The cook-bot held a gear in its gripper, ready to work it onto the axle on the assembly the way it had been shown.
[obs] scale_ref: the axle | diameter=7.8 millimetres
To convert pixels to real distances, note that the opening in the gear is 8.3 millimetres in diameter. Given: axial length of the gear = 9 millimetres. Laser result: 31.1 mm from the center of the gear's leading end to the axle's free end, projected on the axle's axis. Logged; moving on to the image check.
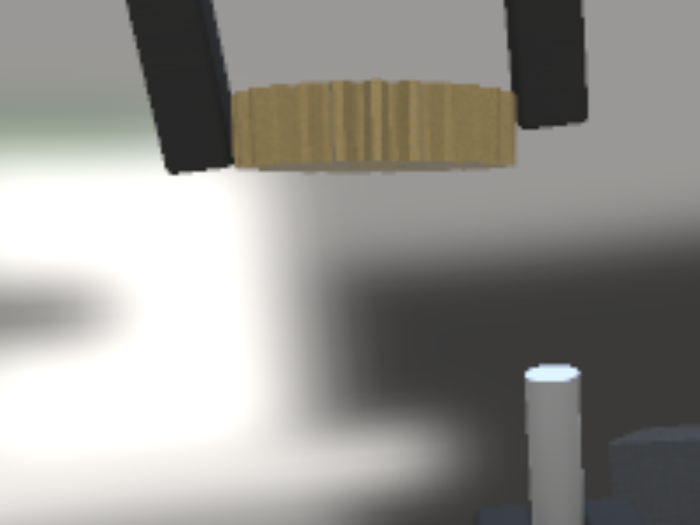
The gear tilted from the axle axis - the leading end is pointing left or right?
Left
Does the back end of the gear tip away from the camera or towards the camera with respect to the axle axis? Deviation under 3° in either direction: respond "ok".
Away
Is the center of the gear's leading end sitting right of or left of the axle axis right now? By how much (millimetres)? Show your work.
Leading end at [376, 167], axle at [551, 373]
Gap along the axis ≈ 31.1 mm
Pushed straight on, it lands at [398, 390]
Its miss has a component of 153.6 px left
Scale that way ≈ 7.0 px/mm
Offset = 153.6 / 7.0 = 21.9 mm
Answer: Left, 21.9 mm
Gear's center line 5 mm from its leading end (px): [375, 127]
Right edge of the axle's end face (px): [578, 371]
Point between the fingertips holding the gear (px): [377, 143]
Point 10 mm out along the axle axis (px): [548, 305]
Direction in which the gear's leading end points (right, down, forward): [0.01, 0.98, 0.20]
